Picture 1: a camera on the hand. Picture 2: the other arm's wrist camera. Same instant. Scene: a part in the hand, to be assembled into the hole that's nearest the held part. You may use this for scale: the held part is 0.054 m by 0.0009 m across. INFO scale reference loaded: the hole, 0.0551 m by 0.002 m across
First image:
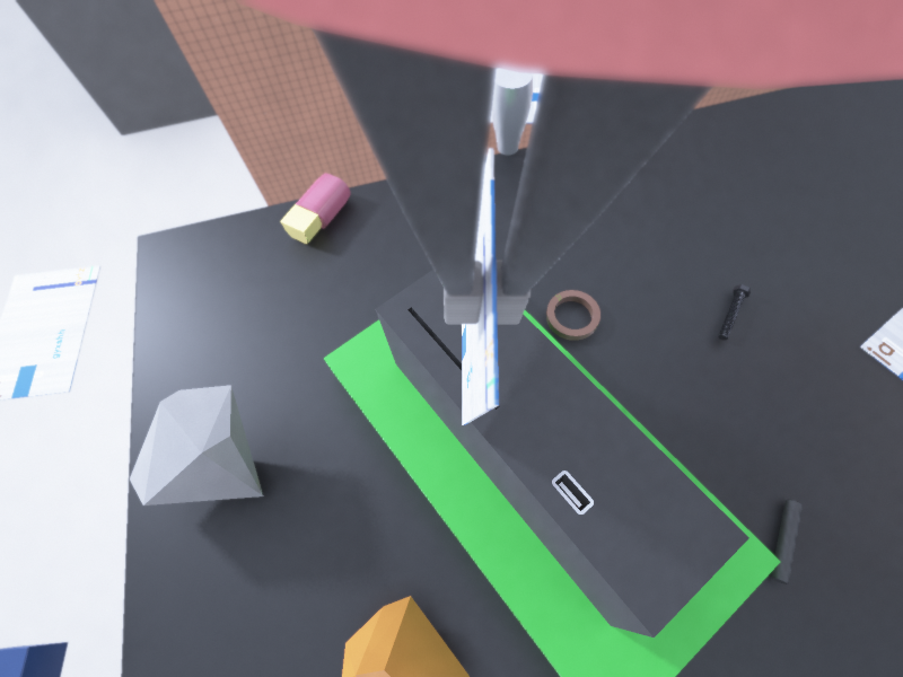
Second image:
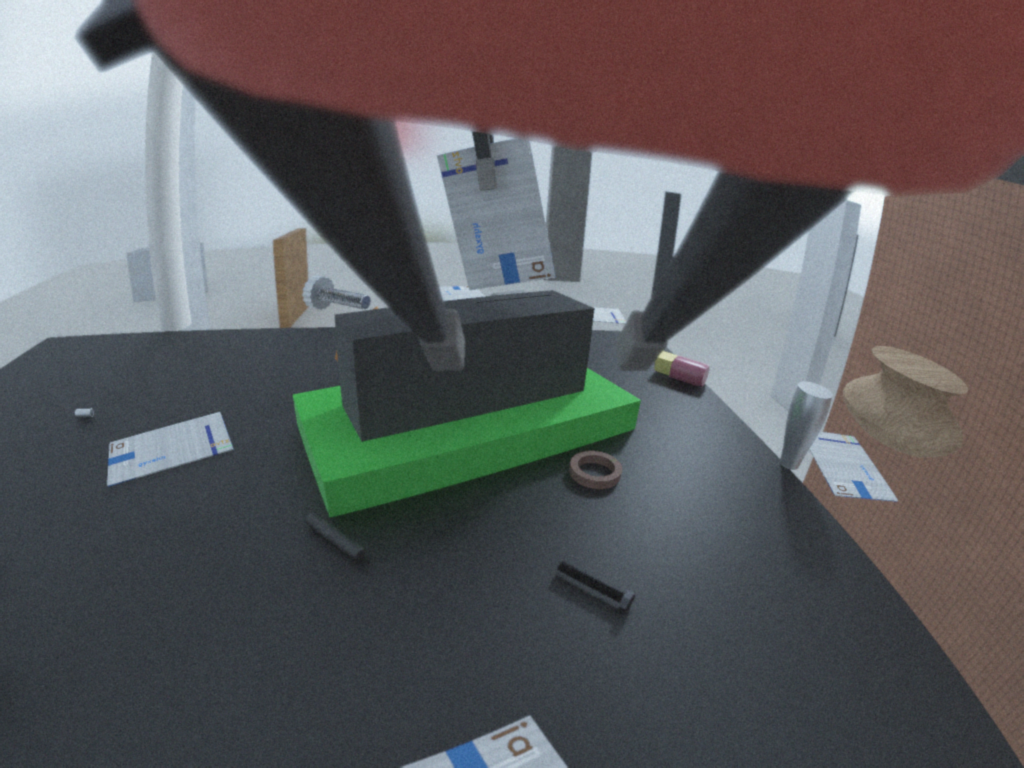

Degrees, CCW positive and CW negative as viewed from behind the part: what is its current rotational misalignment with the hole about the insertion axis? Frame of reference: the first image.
-38°
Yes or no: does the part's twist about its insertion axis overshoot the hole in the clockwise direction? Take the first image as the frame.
Yes
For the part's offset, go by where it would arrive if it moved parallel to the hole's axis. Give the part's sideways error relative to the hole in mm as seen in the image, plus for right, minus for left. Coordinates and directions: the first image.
+4.6 mm
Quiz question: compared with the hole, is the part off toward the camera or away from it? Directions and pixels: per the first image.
Toward it
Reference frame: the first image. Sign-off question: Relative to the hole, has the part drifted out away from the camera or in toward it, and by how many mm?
In toward the camera, 3.2 mm
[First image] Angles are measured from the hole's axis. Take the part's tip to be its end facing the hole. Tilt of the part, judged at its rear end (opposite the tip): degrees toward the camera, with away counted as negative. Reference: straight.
15°
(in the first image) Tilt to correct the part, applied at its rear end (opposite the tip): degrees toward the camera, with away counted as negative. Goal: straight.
-15°
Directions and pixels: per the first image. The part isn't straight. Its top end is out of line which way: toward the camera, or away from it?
toward
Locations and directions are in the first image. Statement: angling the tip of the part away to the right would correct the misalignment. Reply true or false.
true
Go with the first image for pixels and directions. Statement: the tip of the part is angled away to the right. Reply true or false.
false
